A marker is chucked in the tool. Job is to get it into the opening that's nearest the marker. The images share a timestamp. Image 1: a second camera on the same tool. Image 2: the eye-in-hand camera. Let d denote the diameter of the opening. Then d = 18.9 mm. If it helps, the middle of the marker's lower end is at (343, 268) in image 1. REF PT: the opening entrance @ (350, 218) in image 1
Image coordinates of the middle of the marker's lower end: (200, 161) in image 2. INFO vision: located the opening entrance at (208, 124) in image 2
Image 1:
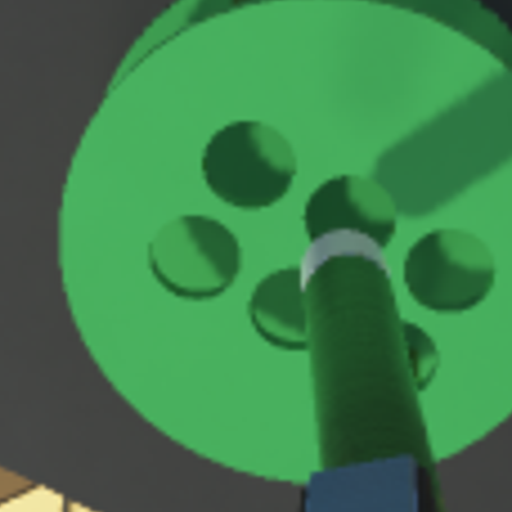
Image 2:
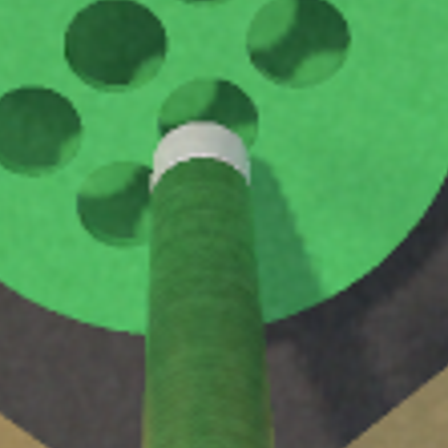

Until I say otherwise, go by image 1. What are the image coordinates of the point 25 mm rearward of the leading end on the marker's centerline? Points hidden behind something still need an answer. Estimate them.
(351, 318)
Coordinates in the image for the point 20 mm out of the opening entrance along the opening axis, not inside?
(348, 258)
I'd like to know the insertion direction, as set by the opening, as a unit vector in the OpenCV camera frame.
[0.01, -0.32, 0.95]
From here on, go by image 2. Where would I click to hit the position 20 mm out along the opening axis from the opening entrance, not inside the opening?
(205, 161)
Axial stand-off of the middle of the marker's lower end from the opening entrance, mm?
23 mm
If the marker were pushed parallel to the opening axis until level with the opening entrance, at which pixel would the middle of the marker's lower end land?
(204, 118)
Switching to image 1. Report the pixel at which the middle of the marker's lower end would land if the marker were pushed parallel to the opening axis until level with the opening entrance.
(346, 223)
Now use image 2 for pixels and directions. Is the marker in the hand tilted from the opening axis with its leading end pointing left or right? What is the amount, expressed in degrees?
left, 2 degrees
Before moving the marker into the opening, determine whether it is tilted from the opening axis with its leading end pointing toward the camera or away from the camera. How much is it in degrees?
toward, 5 degrees
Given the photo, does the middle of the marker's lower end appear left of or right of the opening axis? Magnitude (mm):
left, 1 mm
